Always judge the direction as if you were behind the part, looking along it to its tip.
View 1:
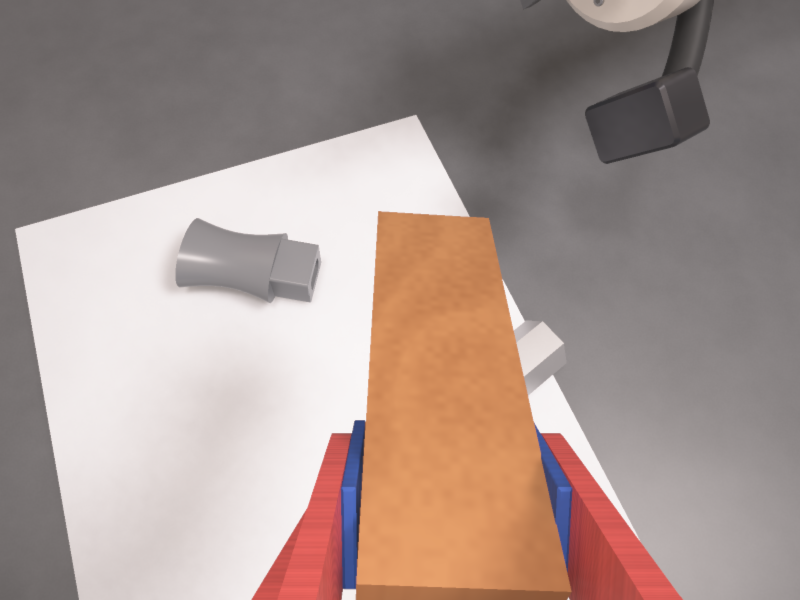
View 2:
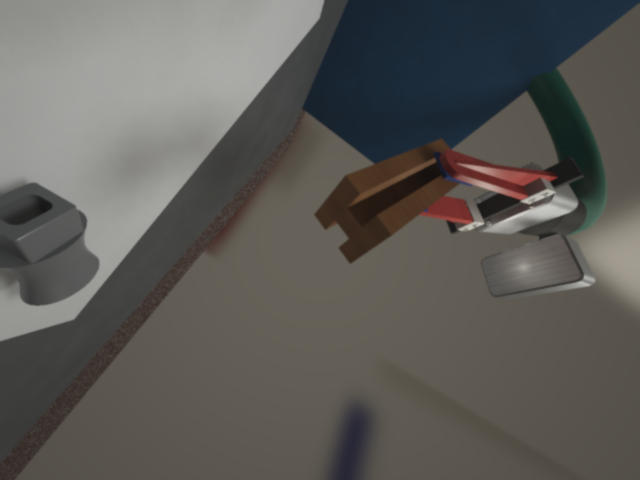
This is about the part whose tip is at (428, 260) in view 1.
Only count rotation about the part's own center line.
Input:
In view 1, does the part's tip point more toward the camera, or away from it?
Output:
Away
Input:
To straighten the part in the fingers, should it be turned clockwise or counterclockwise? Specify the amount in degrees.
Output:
Counterclockwise, 4 degrees
